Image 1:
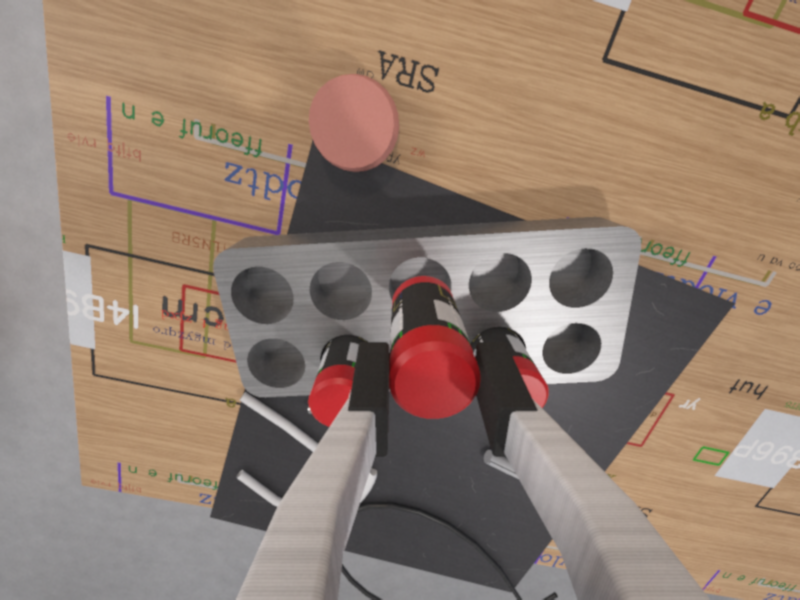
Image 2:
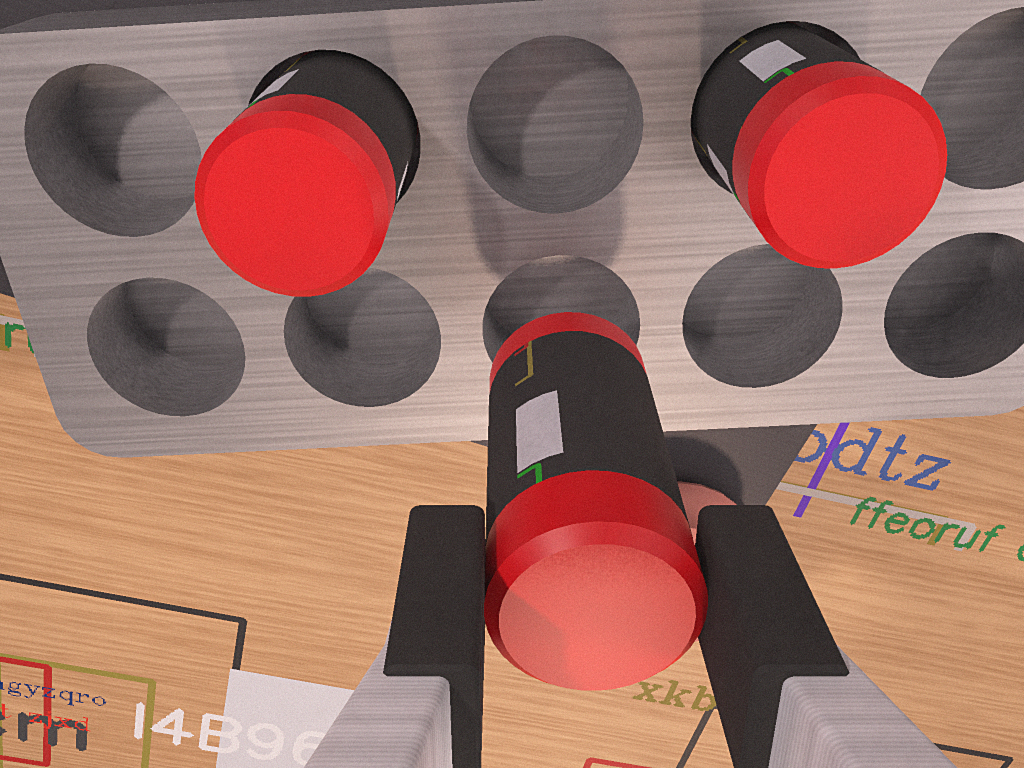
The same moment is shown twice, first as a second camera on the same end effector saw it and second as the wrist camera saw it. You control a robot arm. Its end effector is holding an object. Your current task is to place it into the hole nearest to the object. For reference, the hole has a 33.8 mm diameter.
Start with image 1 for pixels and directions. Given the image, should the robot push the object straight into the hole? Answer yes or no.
Yes. It's lined up and straight, so slide it straight in.
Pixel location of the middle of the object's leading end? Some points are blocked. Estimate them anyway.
[422, 304]
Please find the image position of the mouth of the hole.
[420, 287]
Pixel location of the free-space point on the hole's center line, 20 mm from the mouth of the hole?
[422, 302]
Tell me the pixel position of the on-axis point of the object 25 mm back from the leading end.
[426, 327]
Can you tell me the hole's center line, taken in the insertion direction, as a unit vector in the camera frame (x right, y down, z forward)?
[0.00, -0.37, 0.93]
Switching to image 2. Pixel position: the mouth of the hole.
[561, 329]
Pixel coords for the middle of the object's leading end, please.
[566, 377]
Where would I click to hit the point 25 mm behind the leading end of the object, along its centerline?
[575, 449]
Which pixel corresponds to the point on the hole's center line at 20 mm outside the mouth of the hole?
[566, 374]
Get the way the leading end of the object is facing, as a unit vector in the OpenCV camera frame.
[0.00, -0.49, 0.87]
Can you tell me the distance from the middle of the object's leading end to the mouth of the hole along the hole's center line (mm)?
21.6 mm
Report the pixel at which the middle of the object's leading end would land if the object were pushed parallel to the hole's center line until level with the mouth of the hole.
[560, 328]
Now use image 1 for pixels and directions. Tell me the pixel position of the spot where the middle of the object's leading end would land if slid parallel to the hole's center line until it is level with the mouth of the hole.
[420, 287]
